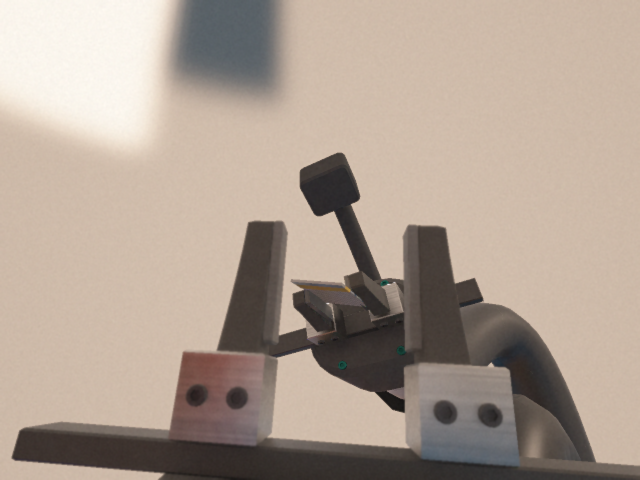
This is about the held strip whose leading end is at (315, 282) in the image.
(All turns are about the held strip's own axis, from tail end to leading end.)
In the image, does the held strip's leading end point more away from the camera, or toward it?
Toward
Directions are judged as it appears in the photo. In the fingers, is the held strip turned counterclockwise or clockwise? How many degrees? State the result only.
Clockwise, 22 deg
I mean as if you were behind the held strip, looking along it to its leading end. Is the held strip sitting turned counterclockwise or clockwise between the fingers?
Counterclockwise
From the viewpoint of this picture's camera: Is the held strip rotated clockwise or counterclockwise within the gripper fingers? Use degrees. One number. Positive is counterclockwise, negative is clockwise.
-22
